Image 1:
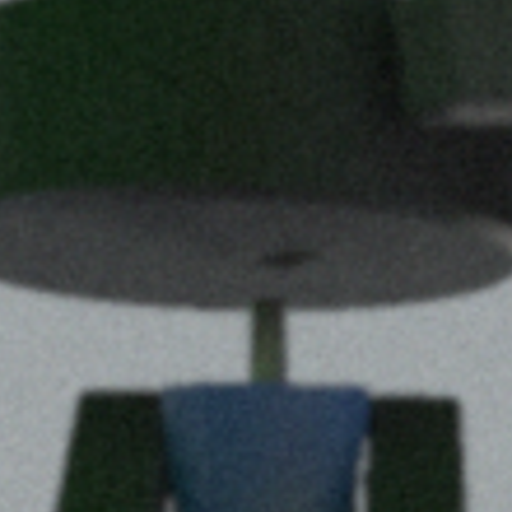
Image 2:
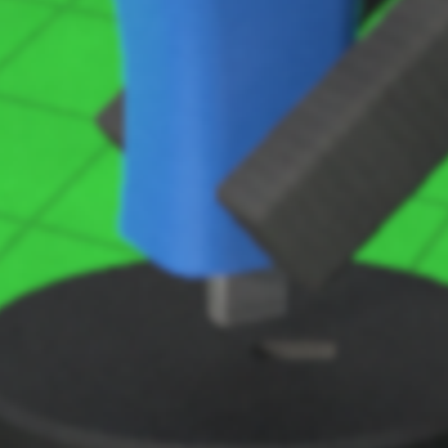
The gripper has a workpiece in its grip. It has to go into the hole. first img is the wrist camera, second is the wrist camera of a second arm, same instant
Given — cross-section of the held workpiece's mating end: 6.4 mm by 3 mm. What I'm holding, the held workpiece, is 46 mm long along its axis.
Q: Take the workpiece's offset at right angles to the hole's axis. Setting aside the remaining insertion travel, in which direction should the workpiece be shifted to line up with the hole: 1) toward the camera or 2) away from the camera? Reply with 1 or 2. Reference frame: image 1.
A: 1

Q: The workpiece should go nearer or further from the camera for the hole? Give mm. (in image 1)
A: Nearer, 3 mm.

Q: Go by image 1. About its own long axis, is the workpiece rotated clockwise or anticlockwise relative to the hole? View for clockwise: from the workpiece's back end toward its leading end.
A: Anticlockwise

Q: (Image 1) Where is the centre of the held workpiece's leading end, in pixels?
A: (268, 304)

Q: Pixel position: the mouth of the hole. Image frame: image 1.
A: (288, 258)

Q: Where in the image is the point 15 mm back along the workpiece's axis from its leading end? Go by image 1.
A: (267, 490)

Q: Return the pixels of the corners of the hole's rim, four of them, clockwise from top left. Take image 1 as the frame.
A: (249, 263), (288, 248), (328, 253), (288, 267)

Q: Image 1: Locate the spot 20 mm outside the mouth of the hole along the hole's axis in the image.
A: (282, 511)

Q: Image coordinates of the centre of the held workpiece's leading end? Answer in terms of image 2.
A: (249, 315)

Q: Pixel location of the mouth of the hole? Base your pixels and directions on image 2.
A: (294, 350)

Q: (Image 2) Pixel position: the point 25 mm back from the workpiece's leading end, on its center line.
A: (237, 11)

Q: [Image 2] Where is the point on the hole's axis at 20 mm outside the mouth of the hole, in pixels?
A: (294, 111)

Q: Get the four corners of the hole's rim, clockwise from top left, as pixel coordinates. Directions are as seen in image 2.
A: (253, 342), (336, 342), (336, 357), (252, 357)

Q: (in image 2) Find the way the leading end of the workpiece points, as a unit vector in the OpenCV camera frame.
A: [0.02, 0.90, 0.44]

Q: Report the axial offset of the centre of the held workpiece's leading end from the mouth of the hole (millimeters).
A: 3 mm

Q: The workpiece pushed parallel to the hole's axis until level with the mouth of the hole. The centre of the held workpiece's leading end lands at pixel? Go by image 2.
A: (250, 350)

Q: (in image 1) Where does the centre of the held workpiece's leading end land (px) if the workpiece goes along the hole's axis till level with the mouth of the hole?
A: (269, 266)
